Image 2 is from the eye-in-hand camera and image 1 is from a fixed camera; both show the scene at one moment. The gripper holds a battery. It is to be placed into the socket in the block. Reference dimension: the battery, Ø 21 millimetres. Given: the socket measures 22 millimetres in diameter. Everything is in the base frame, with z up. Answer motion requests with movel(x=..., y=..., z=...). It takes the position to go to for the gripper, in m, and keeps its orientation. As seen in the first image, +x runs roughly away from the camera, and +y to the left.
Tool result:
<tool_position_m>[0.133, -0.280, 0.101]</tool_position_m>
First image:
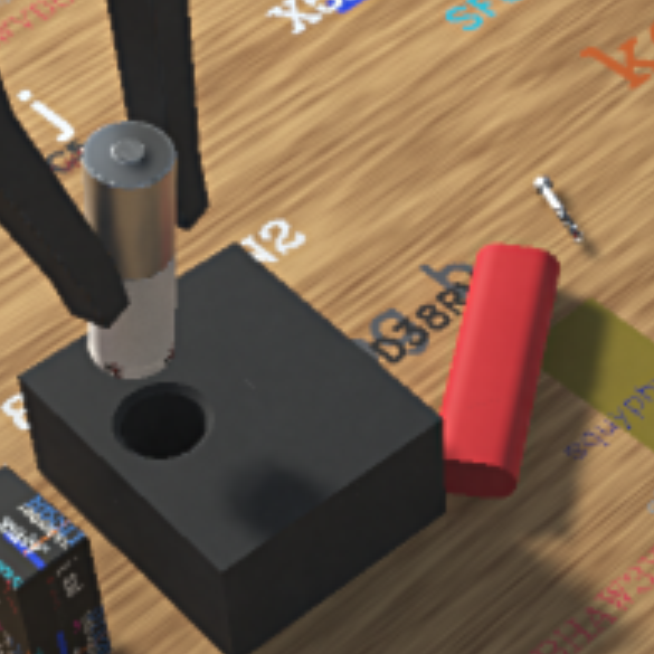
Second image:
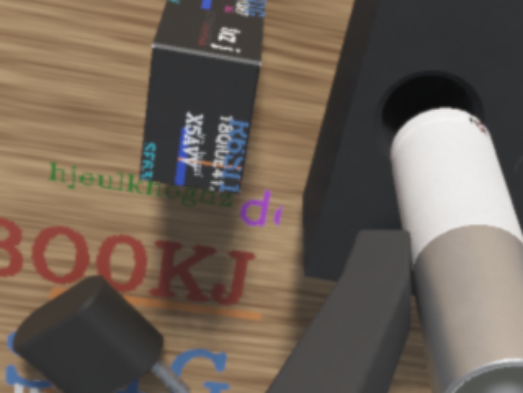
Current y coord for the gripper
-0.280
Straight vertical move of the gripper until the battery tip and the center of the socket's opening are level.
movel(x=0.133, y=-0.280, z=0.075)
